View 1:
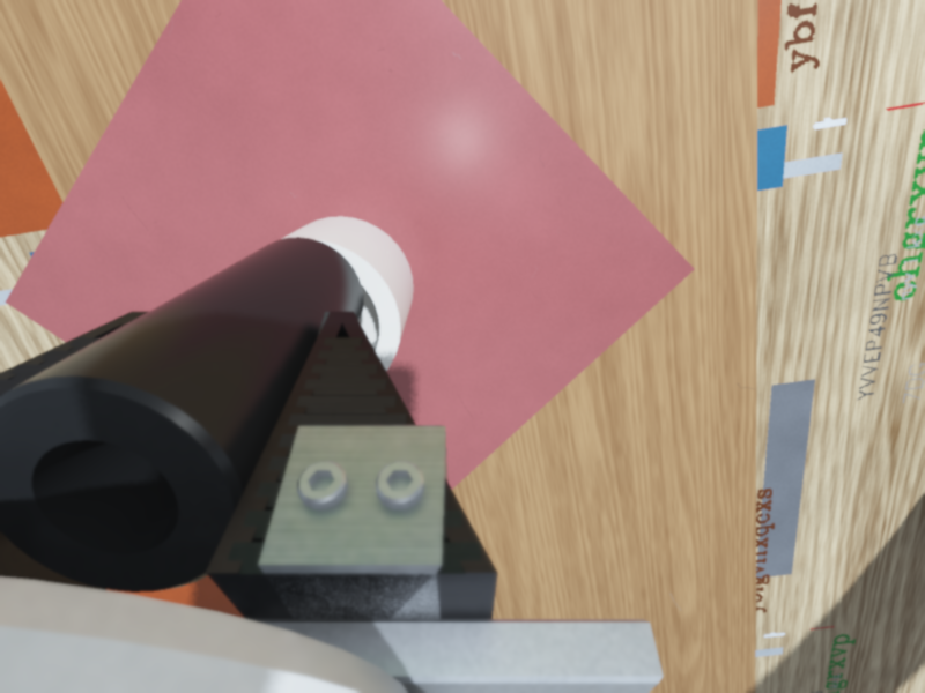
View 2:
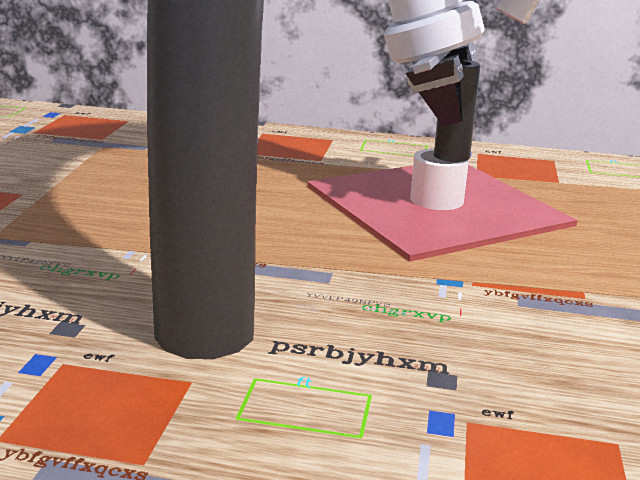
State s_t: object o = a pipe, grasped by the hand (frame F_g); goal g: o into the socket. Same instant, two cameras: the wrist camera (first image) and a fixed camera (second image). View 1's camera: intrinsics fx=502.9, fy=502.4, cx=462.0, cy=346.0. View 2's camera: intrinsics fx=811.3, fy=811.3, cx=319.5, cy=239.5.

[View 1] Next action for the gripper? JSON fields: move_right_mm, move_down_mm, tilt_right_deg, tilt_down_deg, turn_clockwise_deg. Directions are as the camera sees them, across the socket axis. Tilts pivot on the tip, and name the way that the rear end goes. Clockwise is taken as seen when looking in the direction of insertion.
{"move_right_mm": 1.0, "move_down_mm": 8.4, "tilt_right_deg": 0, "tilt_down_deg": 0, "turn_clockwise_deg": 0}
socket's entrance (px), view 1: [314, 325]
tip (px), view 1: [304, 296]
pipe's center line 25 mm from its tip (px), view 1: [269, 332]
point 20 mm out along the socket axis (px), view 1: [289, 355]
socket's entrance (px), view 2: [441, 157]
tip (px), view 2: [451, 156]
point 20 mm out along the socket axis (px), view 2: [443, 133]
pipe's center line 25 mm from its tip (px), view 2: [454, 126]
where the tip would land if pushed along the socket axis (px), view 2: [451, 158]
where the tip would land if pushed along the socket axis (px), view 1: [306, 294]
